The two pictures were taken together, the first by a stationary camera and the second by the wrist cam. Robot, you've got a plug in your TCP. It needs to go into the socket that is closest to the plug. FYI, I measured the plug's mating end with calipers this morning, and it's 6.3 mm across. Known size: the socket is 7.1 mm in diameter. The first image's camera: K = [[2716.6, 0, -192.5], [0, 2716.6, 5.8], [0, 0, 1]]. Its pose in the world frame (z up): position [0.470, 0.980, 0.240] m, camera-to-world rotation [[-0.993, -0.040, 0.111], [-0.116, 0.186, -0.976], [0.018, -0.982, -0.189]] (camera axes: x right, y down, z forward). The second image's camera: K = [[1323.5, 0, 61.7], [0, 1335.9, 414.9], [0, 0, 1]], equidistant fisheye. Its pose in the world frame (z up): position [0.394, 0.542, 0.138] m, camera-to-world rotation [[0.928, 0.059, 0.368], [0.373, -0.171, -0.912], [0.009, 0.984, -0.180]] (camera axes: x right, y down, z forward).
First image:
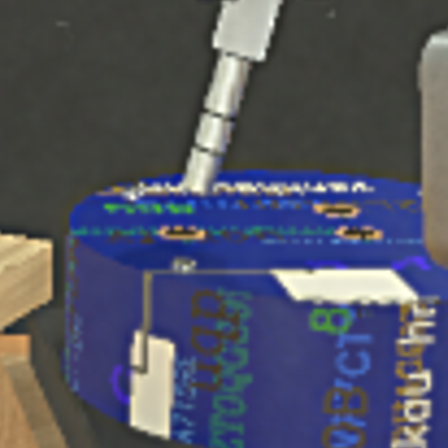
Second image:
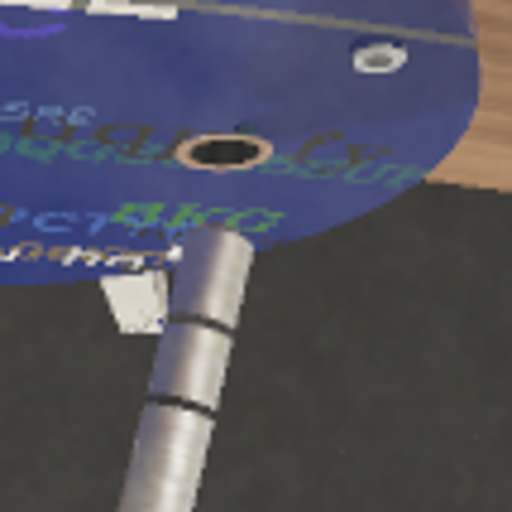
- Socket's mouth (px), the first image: (181, 233)
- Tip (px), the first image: (196, 194)
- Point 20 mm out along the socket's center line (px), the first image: (186, 138)
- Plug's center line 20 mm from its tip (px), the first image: (223, 100)
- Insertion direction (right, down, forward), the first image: [-0.02, 0.98, 0.19]
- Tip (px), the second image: (221, 231)
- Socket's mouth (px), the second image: (224, 152)
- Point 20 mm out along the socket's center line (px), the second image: (233, 355)
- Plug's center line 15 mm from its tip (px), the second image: (184, 388)
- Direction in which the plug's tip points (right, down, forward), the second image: [0.25, -0.95, 0.16]
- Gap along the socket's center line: 9.2 mm
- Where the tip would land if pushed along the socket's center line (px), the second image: (217, 137)
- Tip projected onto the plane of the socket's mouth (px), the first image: (194, 238)

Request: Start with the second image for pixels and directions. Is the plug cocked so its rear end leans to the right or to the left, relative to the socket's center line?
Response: Left

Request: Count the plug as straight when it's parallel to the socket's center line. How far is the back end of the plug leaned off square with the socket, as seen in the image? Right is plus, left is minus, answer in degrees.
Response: -15°

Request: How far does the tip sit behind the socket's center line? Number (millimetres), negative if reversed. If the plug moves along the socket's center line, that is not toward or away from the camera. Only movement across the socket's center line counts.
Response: -3.8

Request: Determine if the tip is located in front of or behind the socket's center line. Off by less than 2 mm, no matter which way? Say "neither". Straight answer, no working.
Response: In front

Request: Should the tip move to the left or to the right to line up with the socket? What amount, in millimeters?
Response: 0.6 mm right

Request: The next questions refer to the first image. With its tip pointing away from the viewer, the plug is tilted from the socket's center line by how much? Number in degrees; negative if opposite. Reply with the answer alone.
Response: -7

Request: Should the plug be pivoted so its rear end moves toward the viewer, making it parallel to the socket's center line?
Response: Yes
